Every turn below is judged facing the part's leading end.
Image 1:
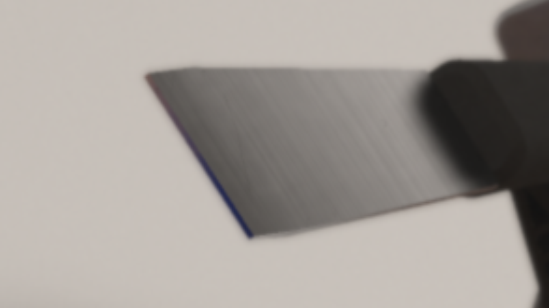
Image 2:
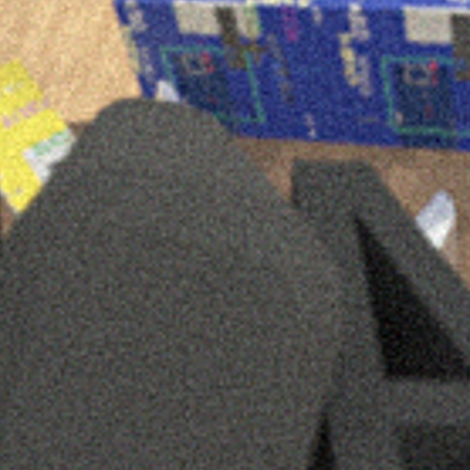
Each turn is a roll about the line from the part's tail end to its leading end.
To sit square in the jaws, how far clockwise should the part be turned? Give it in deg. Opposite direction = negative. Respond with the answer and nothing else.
13.2
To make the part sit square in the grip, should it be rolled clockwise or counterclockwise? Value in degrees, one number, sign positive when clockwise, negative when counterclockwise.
13.2
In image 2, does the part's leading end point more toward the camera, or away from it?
Away
